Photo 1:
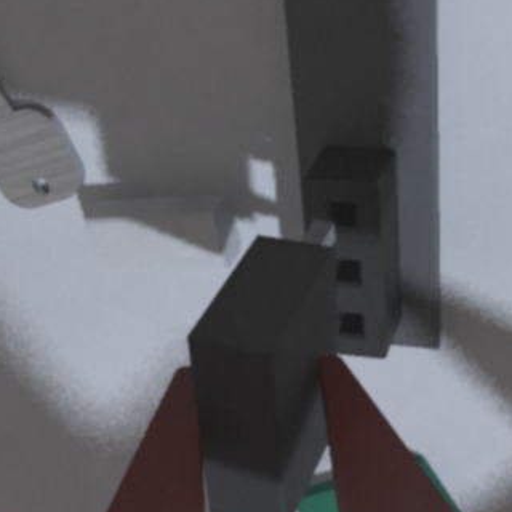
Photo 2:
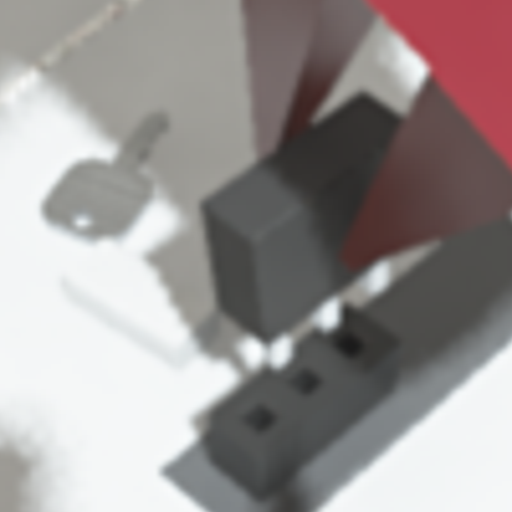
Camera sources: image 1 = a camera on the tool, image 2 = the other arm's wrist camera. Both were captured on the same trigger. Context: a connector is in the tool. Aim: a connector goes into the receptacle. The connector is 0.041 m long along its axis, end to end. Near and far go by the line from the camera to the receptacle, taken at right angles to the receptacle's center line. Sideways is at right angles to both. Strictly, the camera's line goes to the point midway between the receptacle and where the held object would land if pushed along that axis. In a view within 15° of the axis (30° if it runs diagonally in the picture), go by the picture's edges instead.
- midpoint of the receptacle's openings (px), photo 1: [345, 272]
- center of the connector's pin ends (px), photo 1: [326, 286]
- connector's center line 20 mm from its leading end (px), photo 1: [287, 355]
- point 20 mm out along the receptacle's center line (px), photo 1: [317, 331]
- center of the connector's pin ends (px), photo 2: [325, 320]
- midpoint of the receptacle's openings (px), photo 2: [305, 378]
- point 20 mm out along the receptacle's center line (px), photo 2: [307, 309]
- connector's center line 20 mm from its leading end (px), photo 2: [317, 247]
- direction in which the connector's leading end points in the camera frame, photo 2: [0.08, 0.62, 0.78]
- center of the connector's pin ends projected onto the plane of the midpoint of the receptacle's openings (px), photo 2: [323, 363]
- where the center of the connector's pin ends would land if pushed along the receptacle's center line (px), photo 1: [344, 250]
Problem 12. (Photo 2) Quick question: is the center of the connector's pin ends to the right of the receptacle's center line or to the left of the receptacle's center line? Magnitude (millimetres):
3.3 mm right
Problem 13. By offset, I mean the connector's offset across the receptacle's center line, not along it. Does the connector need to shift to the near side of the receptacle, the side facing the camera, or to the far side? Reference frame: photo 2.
near
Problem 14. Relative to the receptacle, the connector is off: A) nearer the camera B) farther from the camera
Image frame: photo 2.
B
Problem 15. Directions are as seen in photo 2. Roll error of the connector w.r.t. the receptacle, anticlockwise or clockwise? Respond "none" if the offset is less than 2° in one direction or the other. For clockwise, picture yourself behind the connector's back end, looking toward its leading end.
clockwise
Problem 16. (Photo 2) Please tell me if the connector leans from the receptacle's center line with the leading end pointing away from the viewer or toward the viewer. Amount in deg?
0.2° toward
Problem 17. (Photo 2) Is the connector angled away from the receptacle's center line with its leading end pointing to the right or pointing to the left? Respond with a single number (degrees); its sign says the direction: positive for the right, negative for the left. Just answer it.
4.9
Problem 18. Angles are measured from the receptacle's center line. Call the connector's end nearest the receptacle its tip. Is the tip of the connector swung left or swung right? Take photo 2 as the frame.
It's swung right.
